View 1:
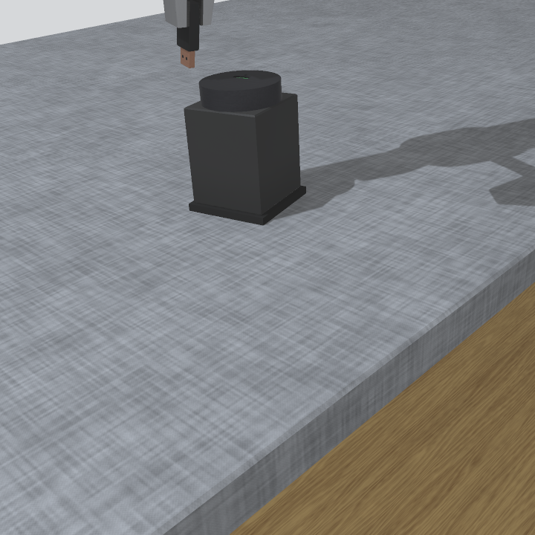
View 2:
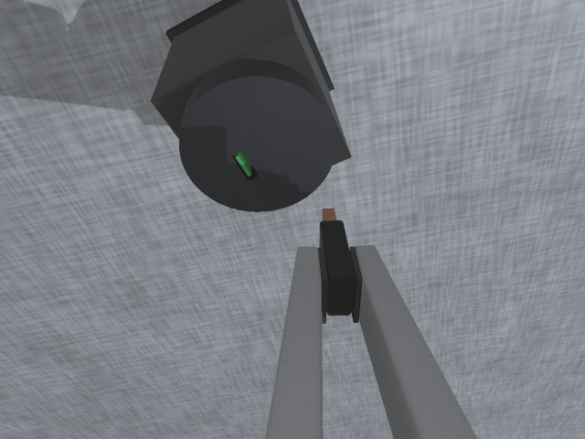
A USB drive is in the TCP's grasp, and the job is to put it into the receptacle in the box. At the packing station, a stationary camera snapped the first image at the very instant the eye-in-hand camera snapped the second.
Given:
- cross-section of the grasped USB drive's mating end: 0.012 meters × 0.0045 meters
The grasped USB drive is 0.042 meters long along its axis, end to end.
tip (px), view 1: (187,65)
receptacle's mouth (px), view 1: (241,77)
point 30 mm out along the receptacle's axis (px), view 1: (238,31)
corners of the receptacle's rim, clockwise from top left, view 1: (232,77), (235,75), (251,76), (247,78)
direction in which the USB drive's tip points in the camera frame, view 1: [-0.08, 0.84, 0.54]
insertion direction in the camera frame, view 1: [0.05, 0.88, 0.47]
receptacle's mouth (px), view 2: (245,166)
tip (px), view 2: (327,221)
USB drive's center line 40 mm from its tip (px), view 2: (339,293)
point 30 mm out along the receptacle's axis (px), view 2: (245,220)
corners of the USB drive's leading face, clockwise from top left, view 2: (322,208), (334,207), (333,234), (321,234)
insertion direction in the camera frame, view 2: [-0.08, -0.65, 0.75]
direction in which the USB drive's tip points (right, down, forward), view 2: [-0.02, -0.54, 0.84]
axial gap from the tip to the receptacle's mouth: 10 mm
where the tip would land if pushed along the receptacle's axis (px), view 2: (324,205)
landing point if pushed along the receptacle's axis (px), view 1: (189,80)

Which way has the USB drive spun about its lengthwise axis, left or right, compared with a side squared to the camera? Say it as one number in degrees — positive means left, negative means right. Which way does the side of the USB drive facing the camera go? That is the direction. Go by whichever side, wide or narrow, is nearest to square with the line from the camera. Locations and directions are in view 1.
-30

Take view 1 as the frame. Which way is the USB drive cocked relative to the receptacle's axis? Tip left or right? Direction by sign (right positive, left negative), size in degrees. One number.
-7

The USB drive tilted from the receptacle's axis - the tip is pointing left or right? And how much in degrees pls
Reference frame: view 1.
left, 7°

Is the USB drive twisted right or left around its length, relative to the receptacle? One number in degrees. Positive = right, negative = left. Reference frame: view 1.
-24

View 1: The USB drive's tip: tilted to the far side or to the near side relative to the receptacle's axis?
far side

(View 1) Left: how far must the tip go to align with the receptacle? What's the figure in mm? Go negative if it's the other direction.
-36
